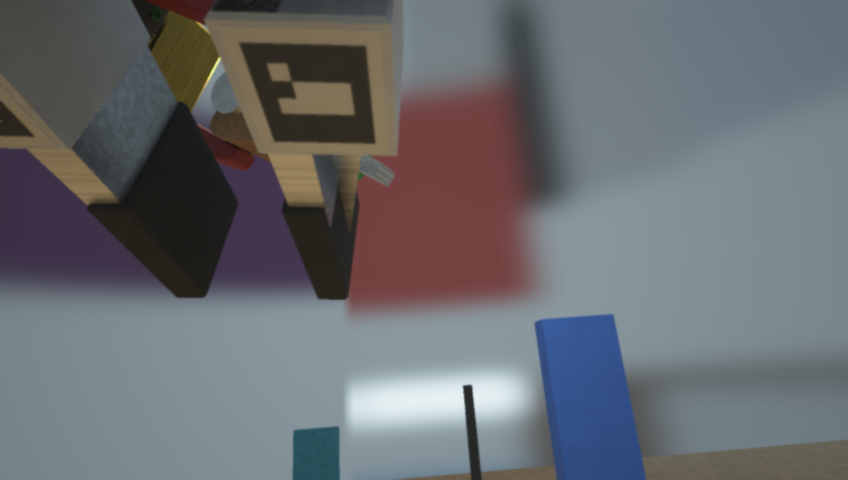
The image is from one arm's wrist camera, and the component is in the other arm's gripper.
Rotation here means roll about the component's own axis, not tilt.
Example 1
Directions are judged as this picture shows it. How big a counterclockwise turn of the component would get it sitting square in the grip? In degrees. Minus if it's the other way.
-5
